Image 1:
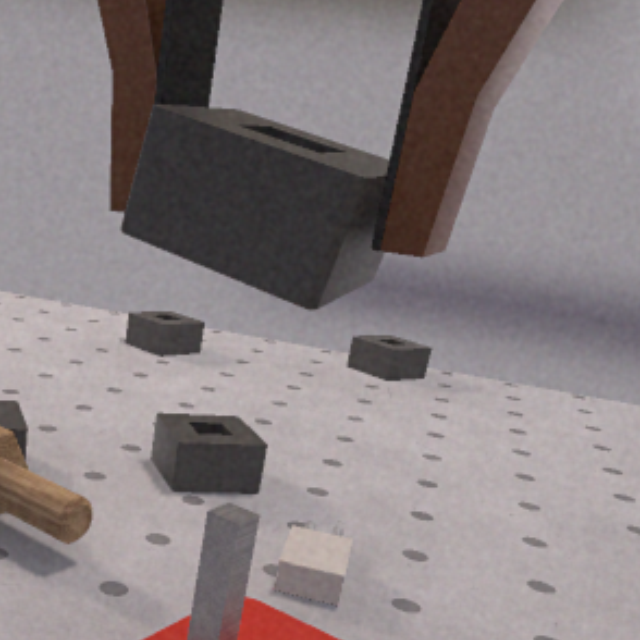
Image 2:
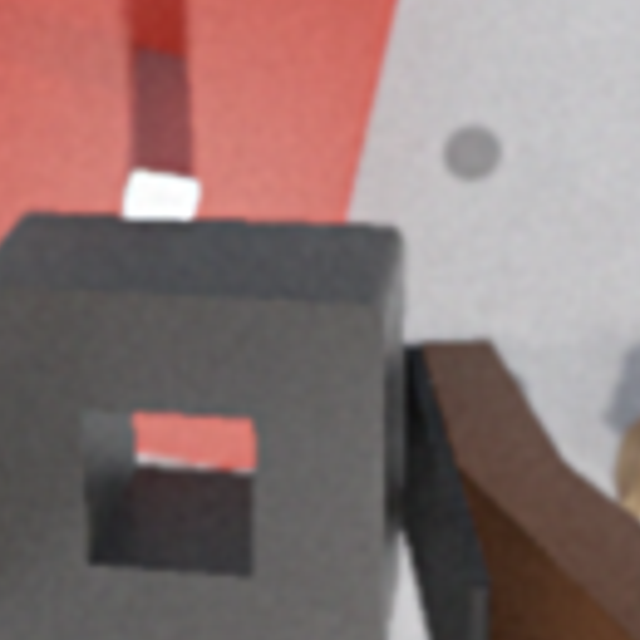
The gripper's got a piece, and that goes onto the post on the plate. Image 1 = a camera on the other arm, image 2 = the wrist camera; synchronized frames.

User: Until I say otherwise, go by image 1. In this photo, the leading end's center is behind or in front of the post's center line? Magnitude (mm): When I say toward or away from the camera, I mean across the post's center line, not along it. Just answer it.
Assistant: Behind, 1.9 mm
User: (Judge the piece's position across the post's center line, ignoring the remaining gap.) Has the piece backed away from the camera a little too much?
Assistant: Yes
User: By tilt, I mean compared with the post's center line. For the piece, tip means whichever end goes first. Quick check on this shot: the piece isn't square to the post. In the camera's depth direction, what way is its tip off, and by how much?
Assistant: Away from the camera, 7°
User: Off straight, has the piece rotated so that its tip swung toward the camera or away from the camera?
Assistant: Away from the camera
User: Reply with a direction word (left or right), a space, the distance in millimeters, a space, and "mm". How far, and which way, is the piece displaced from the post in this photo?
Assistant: left 3.8 mm
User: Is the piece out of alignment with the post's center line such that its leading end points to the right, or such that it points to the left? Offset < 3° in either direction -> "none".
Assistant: Left
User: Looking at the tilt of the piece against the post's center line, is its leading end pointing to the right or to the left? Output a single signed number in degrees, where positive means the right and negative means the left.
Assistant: -10
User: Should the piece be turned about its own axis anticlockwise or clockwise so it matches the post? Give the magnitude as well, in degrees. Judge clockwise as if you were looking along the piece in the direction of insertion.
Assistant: Clockwise, 13°
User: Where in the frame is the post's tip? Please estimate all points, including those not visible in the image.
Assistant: (233, 512)
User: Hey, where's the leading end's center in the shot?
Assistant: (252, 257)
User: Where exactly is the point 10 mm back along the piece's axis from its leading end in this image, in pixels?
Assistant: (274, 192)
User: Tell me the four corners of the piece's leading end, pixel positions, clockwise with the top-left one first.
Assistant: (115, 231), (205, 215), (374, 281), (313, 313)
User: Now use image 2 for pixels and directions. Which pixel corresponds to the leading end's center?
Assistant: (210, 397)
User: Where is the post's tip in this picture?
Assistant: (159, 207)
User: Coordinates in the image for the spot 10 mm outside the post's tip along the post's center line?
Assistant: (159, 245)
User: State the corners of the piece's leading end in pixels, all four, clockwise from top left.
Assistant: (15, 207), (406, 222), (402, 583), (34, 554)
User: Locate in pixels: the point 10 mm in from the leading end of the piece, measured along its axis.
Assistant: (187, 449)
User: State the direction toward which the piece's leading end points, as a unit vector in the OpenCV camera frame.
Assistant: [0.21, -0.31, 0.93]
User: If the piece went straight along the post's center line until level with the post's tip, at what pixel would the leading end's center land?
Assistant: (200, 211)
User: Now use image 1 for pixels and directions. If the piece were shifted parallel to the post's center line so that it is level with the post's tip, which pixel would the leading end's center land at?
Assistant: (212, 505)
